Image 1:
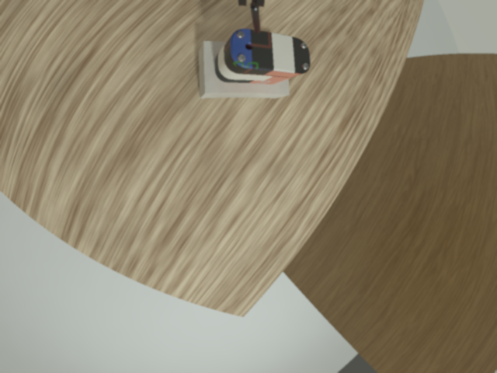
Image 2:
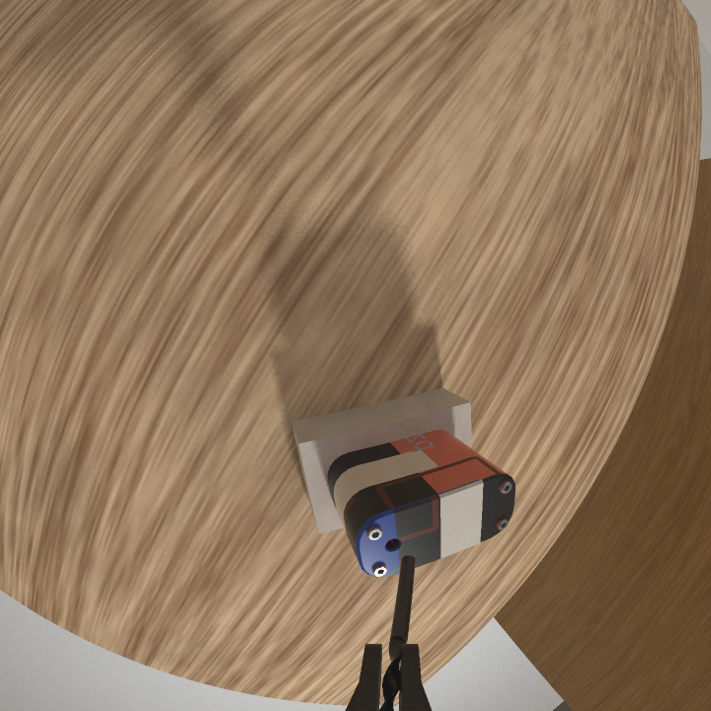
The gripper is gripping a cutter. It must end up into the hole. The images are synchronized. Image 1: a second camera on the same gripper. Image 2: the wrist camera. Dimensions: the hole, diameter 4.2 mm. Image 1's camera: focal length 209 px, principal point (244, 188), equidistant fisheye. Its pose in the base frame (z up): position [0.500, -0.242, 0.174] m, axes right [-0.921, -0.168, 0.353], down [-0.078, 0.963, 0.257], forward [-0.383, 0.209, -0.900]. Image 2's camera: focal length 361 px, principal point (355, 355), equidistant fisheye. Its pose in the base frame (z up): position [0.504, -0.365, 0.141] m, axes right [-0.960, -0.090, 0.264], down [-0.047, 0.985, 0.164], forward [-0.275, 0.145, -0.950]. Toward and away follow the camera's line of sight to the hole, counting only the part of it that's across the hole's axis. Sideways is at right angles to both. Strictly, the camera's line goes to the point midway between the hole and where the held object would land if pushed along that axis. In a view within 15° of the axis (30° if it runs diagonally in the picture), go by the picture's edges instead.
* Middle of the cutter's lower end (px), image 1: (257, 30)
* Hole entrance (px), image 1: (249, 46)
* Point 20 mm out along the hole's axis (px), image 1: (264, 32)
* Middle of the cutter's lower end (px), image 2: (408, 559)
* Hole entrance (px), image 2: (393, 545)
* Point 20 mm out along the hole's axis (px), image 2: (421, 591)
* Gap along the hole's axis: 12.1 mm
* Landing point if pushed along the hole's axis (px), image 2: (392, 532)
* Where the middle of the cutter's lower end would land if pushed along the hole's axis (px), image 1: (248, 39)
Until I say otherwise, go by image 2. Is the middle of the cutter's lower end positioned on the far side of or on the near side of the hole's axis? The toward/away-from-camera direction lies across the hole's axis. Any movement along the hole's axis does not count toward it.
Near side
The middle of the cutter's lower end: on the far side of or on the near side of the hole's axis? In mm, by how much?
4.6 mm to the near side
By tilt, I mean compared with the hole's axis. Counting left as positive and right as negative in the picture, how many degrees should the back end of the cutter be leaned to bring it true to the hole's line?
-25°
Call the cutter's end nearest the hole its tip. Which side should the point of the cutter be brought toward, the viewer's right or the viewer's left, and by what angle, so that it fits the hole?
The viewer's left, 25°
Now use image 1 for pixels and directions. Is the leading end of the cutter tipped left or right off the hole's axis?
Right
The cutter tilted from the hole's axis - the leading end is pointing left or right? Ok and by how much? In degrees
19° right
